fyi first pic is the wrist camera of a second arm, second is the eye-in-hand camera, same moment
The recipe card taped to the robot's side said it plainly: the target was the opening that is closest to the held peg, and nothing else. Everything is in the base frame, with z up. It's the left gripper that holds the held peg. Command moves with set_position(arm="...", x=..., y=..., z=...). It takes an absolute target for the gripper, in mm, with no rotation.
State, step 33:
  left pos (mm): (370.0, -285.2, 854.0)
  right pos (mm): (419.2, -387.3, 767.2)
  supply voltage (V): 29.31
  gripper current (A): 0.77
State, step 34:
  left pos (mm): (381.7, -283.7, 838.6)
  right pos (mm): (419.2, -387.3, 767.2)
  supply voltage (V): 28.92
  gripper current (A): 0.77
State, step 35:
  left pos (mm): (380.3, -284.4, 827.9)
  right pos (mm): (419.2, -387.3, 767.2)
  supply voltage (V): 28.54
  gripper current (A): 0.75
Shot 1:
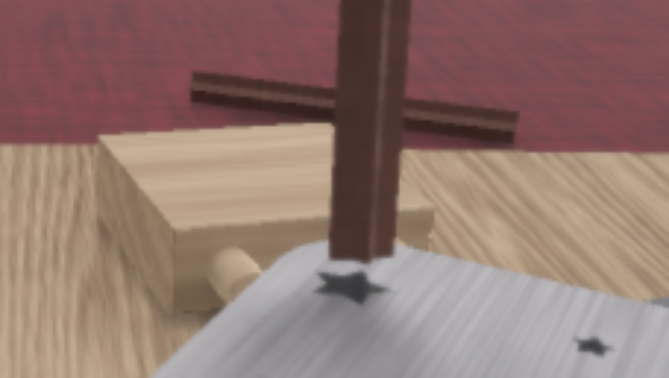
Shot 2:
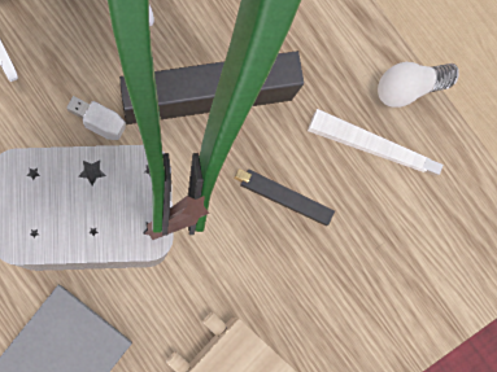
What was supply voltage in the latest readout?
28.54 V

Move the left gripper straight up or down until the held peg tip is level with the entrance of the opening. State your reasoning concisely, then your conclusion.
Now at (380.3, -284.4, 827.9)
Move by (0.0, 0.0, -3.5)
x: 380.3 + 0.0 = 380.3
y: -284.4 + 0.0 = -284.4
z: 827.9 - 3.5 = 824.4
Answer: set_position(arm="left", x=380.3, y=-284.4, z=824.4)

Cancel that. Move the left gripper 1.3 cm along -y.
set_position(arm="left", x=380.3, y=-297.4, z=827.9)

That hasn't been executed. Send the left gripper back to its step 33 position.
set_position(arm="left", x=370.0, y=-285.2, z=854.0)
